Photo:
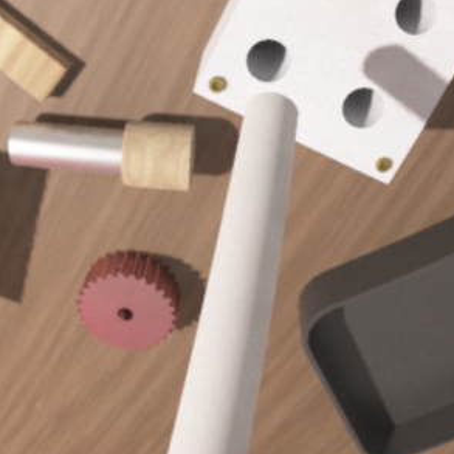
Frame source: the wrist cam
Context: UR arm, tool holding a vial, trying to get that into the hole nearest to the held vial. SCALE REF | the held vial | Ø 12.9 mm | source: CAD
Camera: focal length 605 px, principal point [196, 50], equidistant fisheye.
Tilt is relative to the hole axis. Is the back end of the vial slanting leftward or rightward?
It slants leftward.

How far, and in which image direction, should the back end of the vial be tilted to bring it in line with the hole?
8.1° to the right

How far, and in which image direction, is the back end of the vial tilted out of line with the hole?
8.1° to the left

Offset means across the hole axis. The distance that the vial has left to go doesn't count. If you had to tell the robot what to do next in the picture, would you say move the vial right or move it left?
I'd say move it right.

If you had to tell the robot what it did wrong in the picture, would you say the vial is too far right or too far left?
I'd say it's too far left.

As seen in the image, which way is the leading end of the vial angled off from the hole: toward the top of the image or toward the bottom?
top

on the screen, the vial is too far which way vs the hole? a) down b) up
a

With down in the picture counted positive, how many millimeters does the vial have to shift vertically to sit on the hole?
-0.9 mm
